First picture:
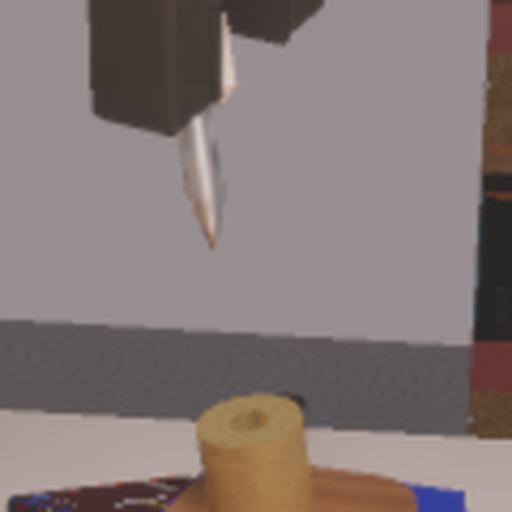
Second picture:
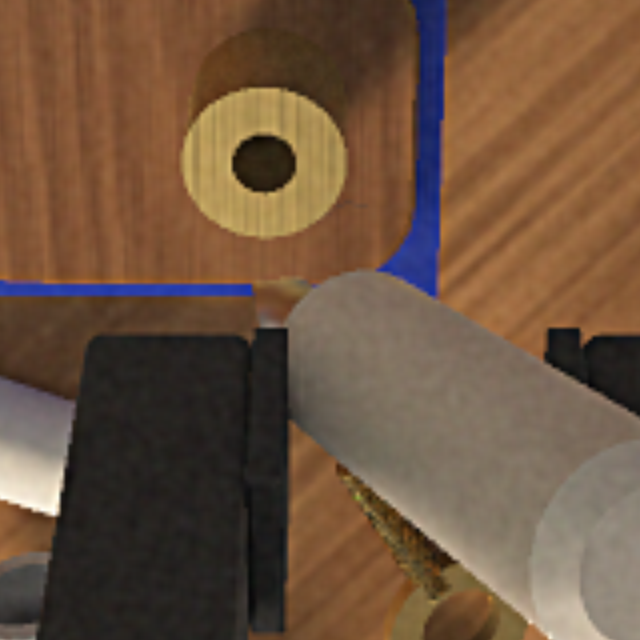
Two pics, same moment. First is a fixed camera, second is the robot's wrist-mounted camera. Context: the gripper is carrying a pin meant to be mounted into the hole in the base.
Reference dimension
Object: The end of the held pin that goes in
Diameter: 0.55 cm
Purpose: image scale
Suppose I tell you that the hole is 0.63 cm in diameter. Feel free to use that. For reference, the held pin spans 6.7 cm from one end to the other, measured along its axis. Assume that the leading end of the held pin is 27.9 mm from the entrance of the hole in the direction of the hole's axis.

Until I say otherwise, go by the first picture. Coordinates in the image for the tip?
(214, 251)
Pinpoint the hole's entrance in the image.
(248, 420)
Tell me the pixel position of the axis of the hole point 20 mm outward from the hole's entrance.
(229, 301)
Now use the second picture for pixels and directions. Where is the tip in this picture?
(256, 287)
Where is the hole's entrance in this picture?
(264, 163)
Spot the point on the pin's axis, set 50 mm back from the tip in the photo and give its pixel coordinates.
(516, 470)
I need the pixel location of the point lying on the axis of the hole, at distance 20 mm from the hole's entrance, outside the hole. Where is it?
(258, 258)
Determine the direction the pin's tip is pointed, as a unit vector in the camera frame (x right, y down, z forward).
[-0.37, -0.13, 0.92]
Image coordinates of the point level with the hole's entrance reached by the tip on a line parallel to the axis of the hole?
(265, 150)
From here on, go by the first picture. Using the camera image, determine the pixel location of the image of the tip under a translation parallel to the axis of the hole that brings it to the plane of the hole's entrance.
(241, 419)
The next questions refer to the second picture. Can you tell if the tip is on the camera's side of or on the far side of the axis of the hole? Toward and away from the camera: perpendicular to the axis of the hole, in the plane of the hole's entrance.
camera's side
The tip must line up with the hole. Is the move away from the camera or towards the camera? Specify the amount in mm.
away, 1.4 mm
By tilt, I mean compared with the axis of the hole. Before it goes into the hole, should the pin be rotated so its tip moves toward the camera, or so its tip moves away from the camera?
It should be rotated so its tip moves toward the camera.
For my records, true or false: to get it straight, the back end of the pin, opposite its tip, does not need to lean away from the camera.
False
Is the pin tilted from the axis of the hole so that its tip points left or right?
left
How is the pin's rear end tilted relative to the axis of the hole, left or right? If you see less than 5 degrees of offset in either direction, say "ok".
right
